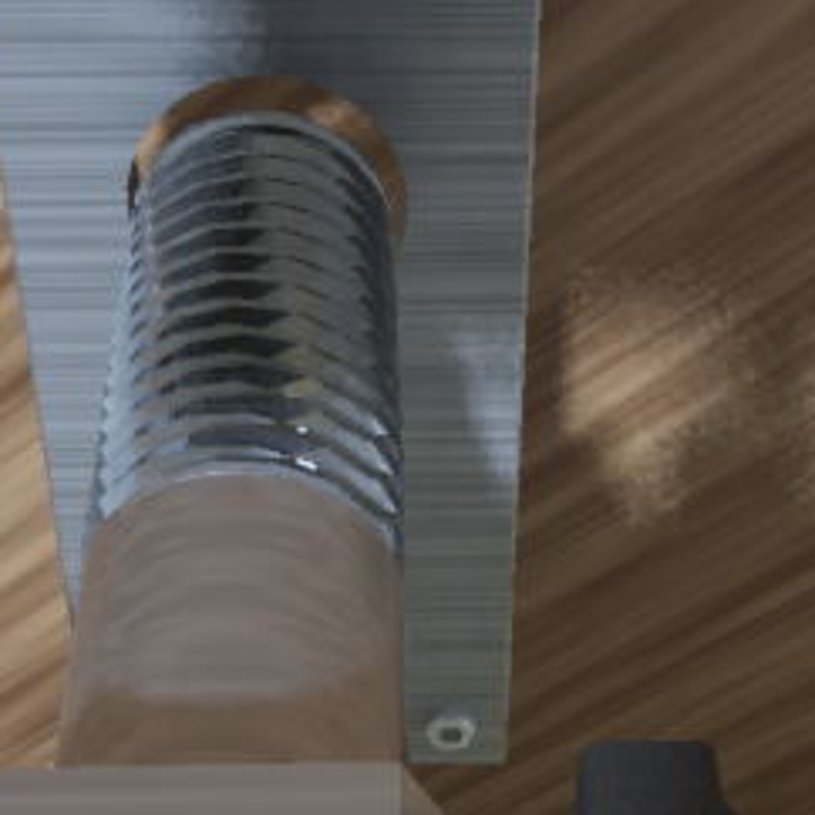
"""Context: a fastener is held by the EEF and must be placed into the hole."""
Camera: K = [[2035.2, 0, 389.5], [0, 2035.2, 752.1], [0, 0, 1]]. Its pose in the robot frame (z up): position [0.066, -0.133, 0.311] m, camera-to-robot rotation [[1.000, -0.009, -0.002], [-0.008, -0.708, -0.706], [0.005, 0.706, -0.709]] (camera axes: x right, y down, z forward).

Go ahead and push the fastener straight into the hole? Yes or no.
Yes. It's lined up and straight, so slide it straight in.
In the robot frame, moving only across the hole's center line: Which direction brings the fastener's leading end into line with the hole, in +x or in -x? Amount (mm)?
+x, 0.2 mm
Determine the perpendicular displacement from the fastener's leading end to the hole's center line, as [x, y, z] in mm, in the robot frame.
[0.2, -0.1, 0.0]
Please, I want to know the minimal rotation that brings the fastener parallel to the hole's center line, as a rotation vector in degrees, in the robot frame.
[0, -1, 0]
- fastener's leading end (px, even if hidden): [263, 225]
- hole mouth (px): [267, 207]
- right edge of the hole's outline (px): [406, 220]
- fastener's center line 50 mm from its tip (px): [237, 680]
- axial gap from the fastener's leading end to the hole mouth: 2.9 mm
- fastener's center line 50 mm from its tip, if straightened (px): [229, 679]
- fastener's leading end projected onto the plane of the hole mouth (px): [265, 205]
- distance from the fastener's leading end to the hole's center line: 0.2 mm
